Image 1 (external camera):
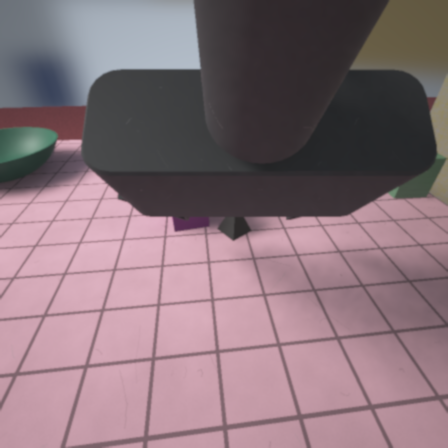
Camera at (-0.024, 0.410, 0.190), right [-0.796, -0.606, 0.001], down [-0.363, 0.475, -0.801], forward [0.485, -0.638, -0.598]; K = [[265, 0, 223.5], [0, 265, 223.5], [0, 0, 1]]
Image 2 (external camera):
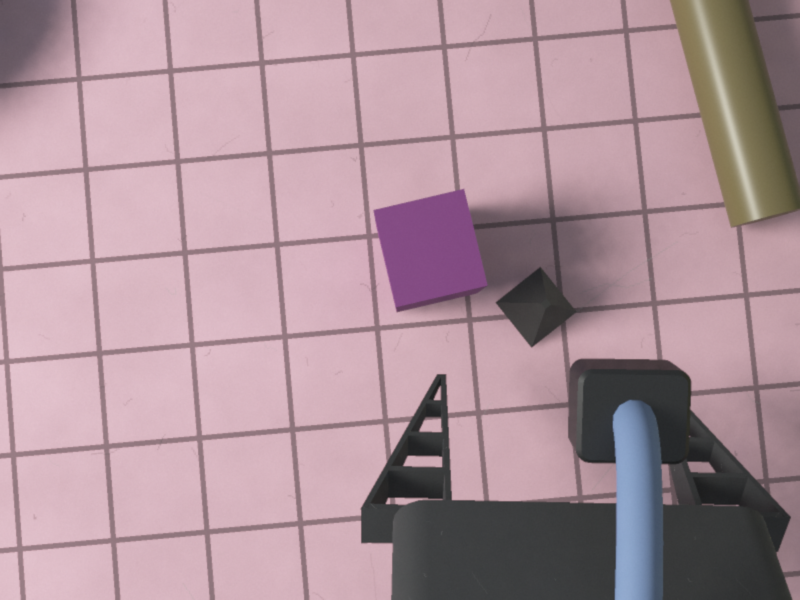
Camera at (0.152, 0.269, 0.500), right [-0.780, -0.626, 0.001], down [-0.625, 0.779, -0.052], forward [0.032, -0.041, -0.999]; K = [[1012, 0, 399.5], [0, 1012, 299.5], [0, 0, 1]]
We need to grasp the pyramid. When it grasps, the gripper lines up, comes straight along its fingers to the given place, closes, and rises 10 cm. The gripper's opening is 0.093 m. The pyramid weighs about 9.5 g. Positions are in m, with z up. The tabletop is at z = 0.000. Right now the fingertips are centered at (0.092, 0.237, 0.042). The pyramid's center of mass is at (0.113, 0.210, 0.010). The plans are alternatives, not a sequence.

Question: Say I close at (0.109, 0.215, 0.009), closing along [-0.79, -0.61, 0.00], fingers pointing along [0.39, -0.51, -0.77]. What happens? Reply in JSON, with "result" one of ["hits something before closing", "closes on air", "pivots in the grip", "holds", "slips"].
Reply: {"result": "slips"}

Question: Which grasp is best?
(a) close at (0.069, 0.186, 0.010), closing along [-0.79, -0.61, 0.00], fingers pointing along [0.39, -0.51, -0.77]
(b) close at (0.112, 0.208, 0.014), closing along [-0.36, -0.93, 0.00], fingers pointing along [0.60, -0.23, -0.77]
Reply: (b)

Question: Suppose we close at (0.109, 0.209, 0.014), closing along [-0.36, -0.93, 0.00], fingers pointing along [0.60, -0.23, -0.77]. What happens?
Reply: It's held firmly, and lifts cleanly.
